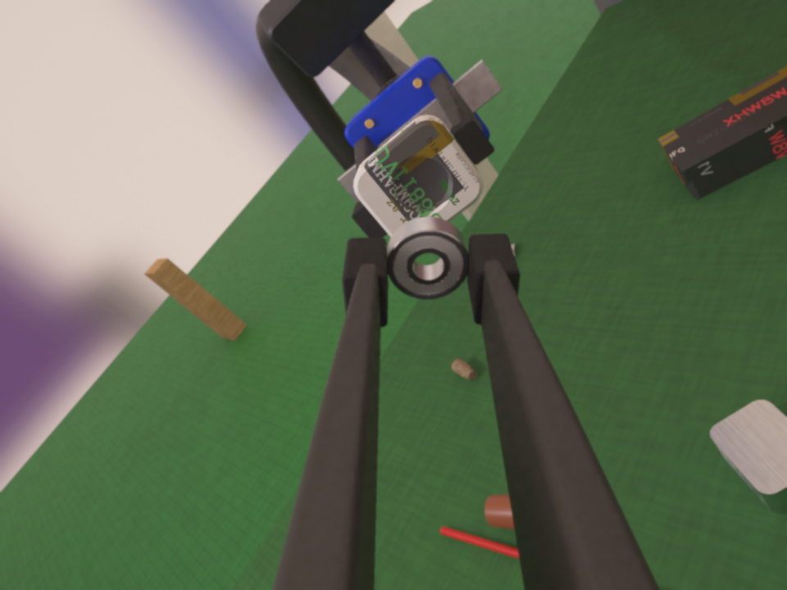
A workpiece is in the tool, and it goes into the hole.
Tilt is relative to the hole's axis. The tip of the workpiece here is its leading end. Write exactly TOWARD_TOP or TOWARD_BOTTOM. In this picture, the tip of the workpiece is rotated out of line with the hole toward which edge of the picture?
TOWARD_TOP
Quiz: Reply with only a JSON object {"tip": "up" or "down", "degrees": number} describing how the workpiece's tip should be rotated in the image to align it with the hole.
{"tip": "down", "degrees": 11}
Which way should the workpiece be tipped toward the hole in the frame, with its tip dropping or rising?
dropping
